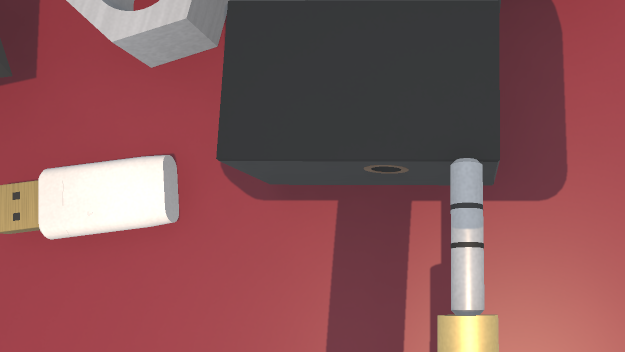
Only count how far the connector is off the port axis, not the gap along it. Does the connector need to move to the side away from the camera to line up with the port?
Yes

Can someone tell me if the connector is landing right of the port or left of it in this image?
It's landing right of it.

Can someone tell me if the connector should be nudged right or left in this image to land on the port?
It should be nudged left.

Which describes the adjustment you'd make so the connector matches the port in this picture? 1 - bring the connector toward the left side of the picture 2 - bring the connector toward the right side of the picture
1
